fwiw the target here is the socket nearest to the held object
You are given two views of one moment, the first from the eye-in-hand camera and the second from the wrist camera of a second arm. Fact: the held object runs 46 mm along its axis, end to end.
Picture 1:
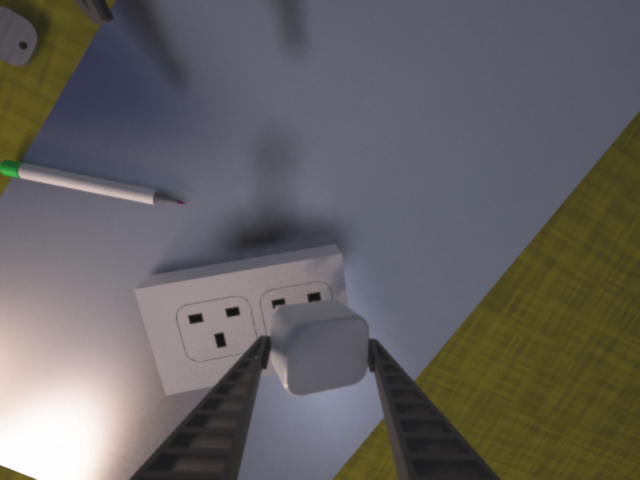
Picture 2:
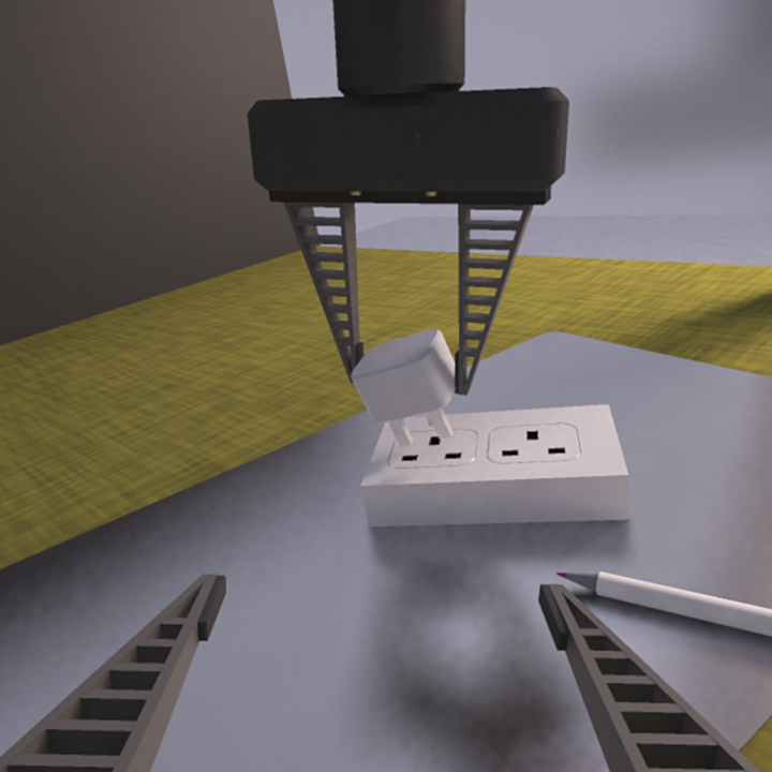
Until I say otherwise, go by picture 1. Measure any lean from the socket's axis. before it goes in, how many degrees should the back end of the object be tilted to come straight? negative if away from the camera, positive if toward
-4°
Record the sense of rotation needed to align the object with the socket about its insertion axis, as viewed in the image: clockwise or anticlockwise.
anticlockwise
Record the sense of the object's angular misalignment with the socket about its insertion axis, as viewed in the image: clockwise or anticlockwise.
clockwise
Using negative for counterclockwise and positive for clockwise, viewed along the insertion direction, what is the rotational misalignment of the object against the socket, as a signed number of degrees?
+10°
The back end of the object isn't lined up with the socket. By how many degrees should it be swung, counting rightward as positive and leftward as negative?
-15°
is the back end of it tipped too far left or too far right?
right
